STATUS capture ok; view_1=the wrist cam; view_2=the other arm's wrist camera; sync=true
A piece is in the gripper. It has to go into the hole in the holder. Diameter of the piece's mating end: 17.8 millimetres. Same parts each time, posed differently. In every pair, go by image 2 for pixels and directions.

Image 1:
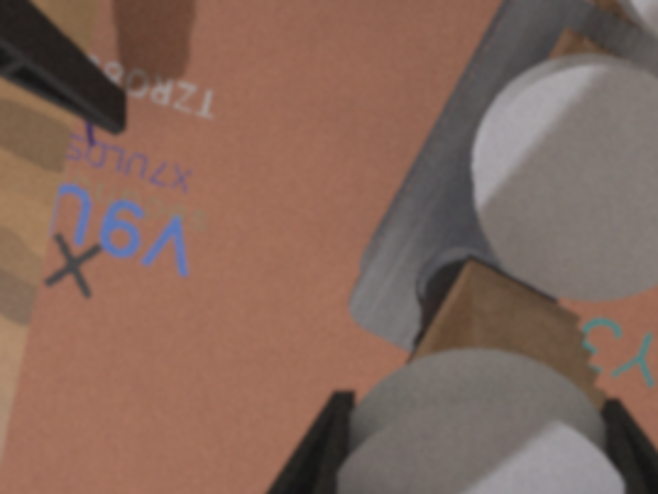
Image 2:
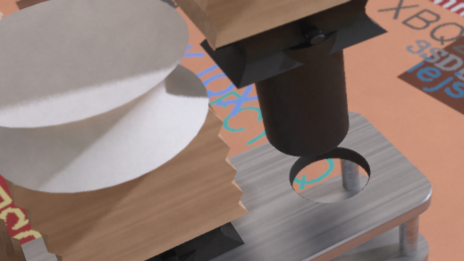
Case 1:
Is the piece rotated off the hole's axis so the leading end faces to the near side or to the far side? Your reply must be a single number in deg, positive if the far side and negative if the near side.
0
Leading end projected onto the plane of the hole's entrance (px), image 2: [315, 183]

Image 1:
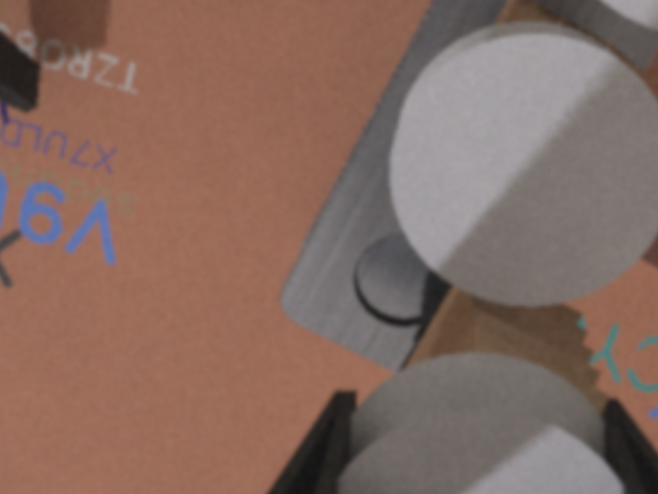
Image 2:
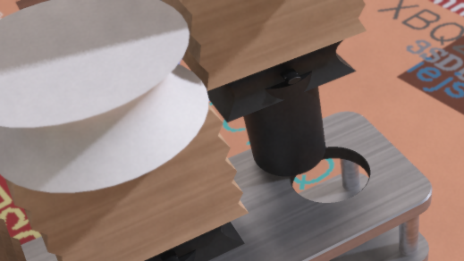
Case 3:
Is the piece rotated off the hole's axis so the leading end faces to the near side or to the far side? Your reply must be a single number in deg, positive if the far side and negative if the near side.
0
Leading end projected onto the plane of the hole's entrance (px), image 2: [290, 153]

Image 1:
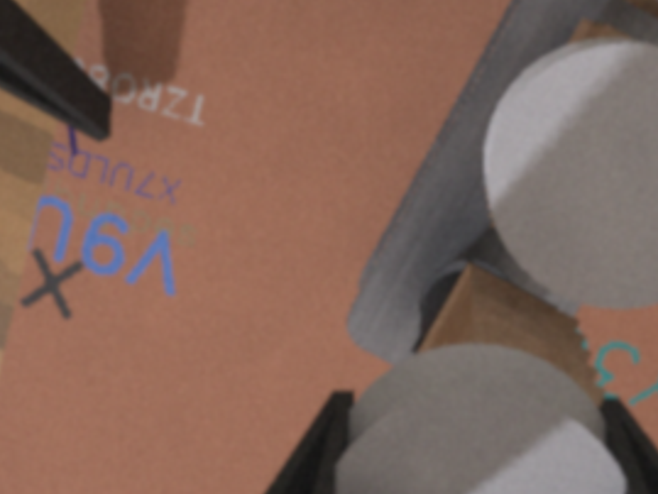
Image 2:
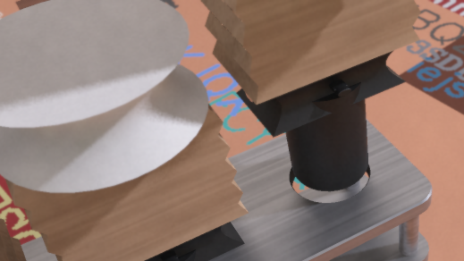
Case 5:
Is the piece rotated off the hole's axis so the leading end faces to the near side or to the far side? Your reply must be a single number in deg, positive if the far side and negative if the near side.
0
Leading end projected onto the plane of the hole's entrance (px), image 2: [331, 173]
